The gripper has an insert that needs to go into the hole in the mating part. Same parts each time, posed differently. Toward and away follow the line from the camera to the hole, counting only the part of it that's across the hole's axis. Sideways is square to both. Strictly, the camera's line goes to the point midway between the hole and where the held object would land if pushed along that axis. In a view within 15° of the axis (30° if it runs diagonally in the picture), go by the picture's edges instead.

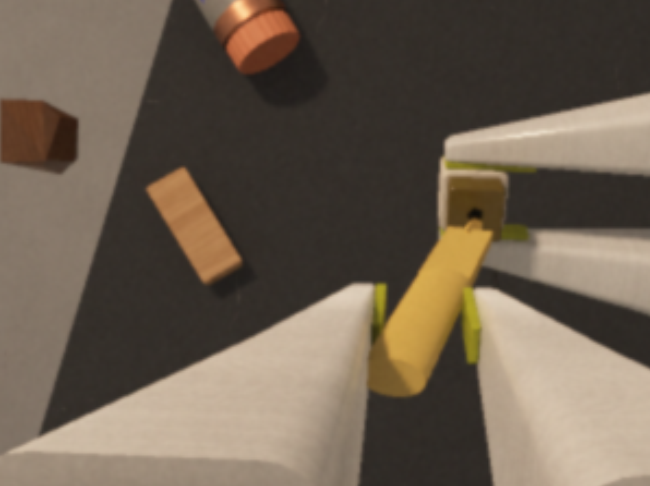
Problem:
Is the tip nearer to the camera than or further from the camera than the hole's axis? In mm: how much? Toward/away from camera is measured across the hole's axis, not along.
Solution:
1.0 mm further
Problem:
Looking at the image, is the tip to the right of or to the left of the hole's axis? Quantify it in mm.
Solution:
0.5 mm left
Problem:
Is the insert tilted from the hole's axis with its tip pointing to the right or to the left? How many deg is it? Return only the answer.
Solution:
11.4° right

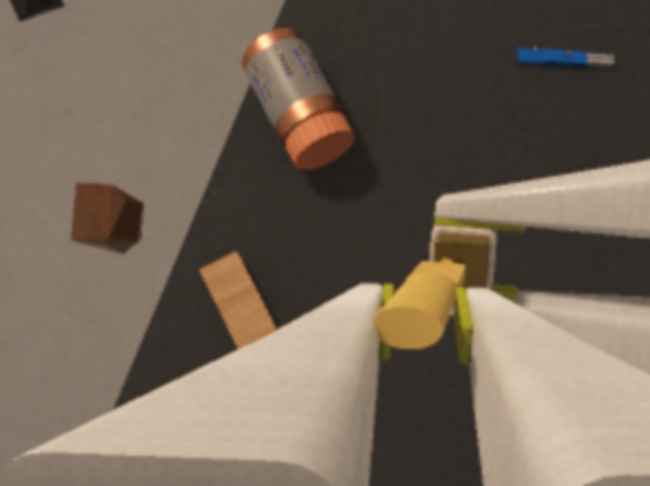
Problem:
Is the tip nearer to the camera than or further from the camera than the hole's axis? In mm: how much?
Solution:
0.9 mm nearer
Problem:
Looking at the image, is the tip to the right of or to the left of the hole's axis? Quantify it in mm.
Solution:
3.5 mm left

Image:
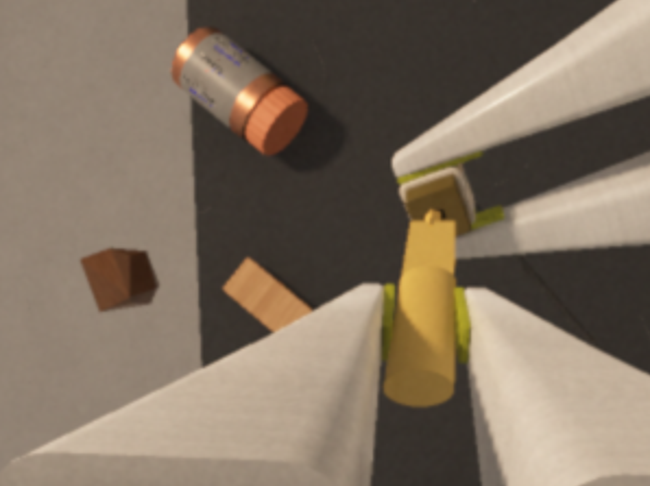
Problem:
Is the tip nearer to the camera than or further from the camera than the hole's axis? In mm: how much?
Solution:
3.5 mm nearer
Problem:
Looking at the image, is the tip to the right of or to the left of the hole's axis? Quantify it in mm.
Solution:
1.2 mm left
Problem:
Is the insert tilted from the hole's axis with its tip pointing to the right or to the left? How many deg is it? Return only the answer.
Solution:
1.6° right

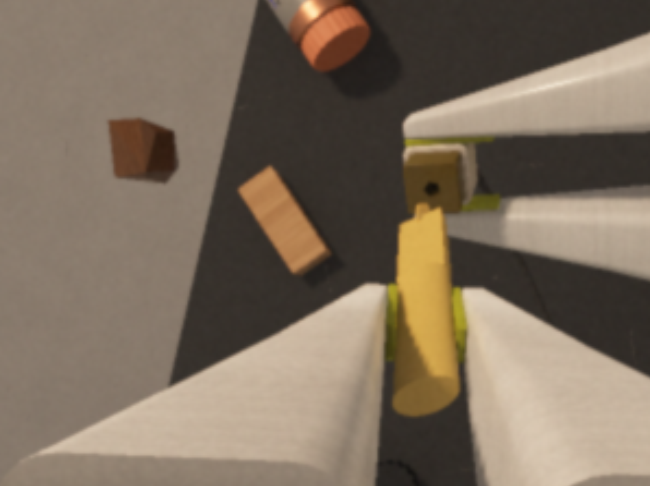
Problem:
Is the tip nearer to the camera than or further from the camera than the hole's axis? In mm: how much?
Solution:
1.1 mm further
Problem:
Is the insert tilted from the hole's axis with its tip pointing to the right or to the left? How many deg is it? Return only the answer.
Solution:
8.4° left

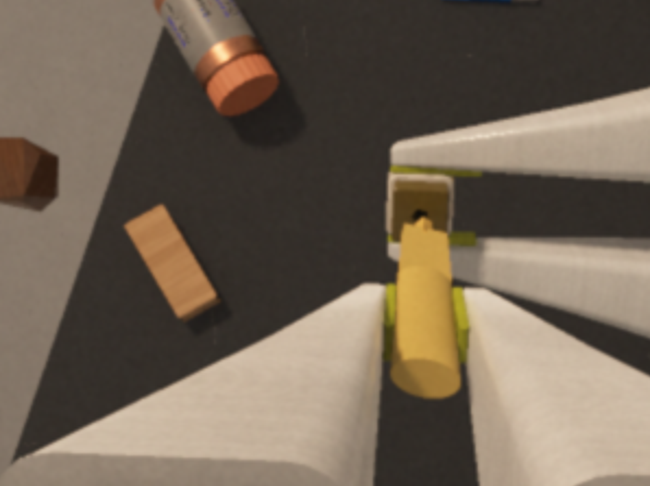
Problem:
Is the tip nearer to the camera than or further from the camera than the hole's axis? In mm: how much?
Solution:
1.0 mm further
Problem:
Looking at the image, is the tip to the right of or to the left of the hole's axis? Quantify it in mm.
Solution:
1.0 mm right
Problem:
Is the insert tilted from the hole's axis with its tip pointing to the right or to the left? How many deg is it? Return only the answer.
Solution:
0.0°

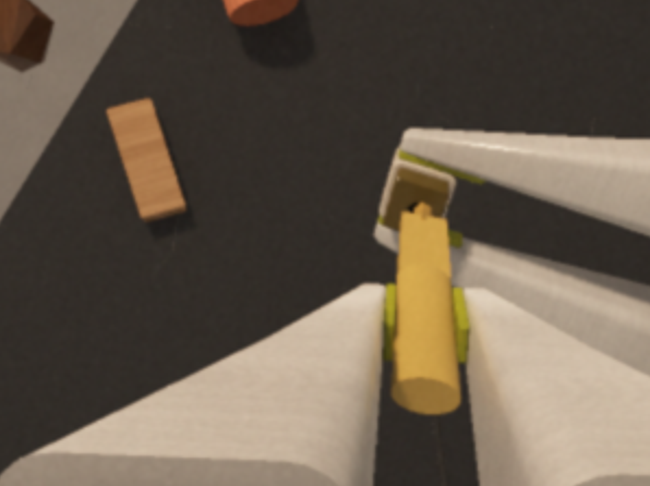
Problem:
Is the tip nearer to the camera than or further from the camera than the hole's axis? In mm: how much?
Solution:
2.2 mm nearer
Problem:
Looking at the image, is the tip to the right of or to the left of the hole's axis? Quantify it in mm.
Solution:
1.9 mm right
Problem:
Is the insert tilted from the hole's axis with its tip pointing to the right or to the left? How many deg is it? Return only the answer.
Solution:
2.6° left

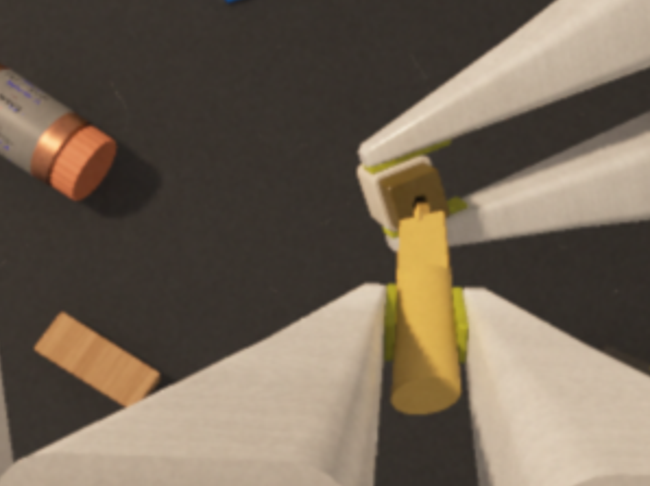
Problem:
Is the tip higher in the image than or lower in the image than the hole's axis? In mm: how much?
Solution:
0.8 mm higher
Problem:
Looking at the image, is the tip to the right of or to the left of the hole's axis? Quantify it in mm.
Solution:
3.2 mm left
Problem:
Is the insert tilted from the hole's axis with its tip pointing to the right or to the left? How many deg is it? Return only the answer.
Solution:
19.4° right
